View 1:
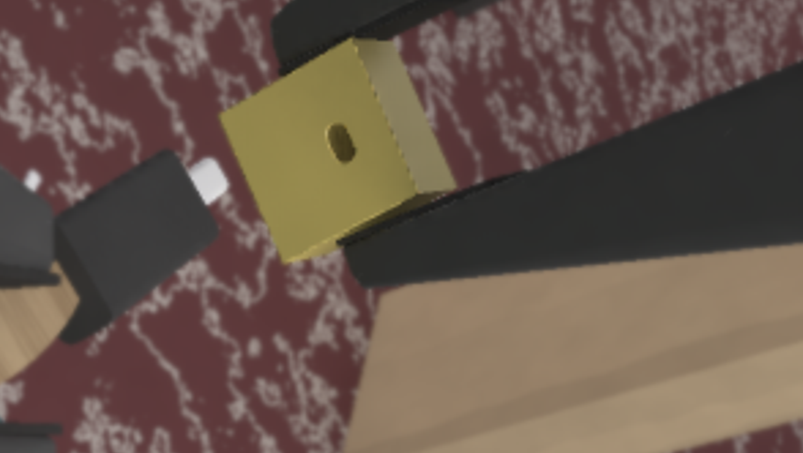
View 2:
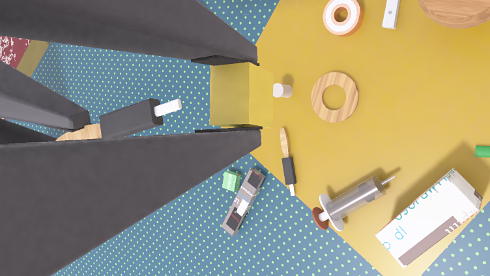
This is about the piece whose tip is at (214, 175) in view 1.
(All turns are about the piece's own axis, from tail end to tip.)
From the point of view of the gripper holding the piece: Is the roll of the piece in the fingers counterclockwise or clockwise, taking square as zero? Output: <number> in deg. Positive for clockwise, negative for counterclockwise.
-23
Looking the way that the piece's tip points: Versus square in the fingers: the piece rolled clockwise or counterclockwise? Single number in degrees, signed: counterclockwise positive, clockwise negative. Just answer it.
23
